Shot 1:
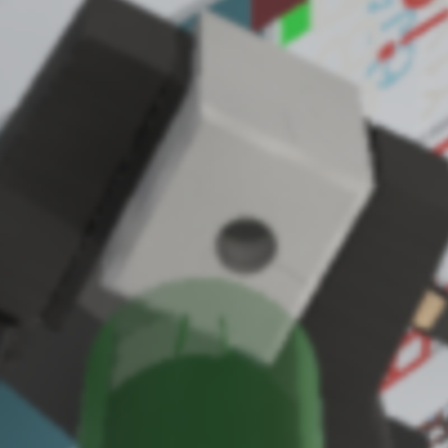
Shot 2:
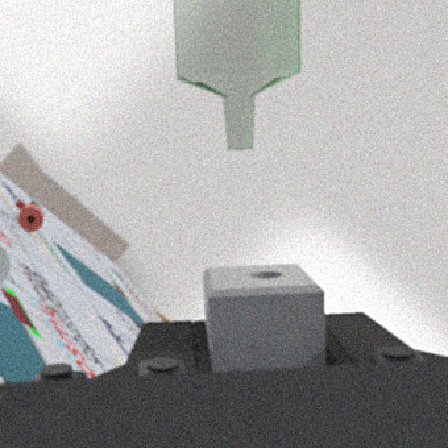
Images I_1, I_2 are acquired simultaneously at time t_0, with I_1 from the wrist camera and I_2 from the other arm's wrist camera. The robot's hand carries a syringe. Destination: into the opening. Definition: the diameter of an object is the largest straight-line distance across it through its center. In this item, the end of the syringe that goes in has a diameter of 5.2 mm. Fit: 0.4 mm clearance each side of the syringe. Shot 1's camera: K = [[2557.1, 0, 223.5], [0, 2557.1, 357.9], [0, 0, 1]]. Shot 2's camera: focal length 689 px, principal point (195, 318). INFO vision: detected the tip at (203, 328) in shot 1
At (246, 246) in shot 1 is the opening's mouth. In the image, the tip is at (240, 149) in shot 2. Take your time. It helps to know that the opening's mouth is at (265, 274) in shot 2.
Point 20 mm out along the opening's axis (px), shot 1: (247, 331)
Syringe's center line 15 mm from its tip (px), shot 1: (201, 402)
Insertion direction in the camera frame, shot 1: [0.00, -0.42, 0.91]
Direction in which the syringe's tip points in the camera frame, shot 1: [0.00, -0.42, 0.91]
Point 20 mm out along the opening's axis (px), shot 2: (263, 156)
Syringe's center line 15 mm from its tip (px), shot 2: (237, 52)
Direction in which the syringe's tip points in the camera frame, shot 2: [0.05, 0.97, 0.26]
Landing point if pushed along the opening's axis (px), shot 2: (243, 277)
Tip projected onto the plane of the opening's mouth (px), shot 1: (205, 237)
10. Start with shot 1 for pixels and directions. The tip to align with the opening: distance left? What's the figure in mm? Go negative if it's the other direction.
-4
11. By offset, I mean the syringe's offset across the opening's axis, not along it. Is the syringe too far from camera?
No
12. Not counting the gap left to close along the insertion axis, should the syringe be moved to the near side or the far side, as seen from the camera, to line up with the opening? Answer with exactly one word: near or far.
far
